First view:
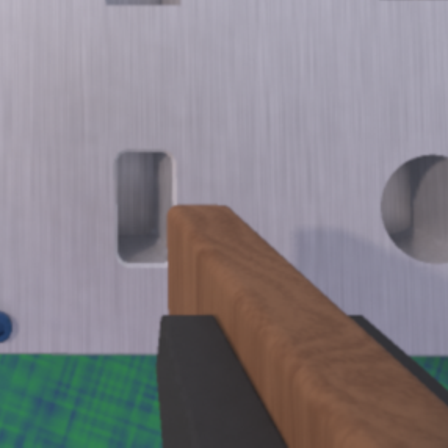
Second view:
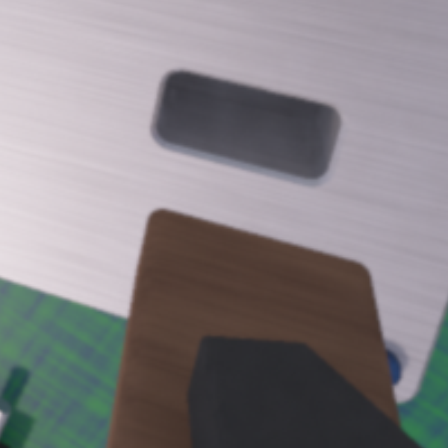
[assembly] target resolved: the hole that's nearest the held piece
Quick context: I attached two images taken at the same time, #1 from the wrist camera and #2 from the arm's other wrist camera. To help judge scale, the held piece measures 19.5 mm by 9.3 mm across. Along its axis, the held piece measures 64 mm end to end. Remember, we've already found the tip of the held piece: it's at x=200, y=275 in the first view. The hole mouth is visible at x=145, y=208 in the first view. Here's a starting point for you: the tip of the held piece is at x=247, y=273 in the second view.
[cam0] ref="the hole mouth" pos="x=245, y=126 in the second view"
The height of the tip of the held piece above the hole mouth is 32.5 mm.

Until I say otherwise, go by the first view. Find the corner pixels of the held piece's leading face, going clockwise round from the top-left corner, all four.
x=166, y=203, x=233, y=204, x=235, y=347, x=167, y=346

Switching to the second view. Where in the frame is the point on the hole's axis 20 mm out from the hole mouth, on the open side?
x=244, y=211

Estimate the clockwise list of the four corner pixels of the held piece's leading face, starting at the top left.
x=150, y=201, x=375, y=263, x=348, y=346, x=133, y=281

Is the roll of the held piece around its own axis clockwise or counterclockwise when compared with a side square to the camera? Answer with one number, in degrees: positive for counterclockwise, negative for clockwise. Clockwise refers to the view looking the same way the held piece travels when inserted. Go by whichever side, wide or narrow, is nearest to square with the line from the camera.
-12

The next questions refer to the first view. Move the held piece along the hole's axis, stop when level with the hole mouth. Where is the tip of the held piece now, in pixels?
x=150, y=209

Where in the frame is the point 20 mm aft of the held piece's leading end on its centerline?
x=250, y=346

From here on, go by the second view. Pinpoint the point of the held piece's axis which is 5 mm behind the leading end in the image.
x=248, y=306

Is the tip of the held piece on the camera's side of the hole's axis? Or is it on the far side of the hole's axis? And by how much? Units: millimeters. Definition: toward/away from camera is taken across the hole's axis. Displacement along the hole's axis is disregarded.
0.9 mm to the camera's side

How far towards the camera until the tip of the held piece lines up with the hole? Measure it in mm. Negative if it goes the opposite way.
-0.9

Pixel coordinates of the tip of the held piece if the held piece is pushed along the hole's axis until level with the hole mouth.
x=248, y=120
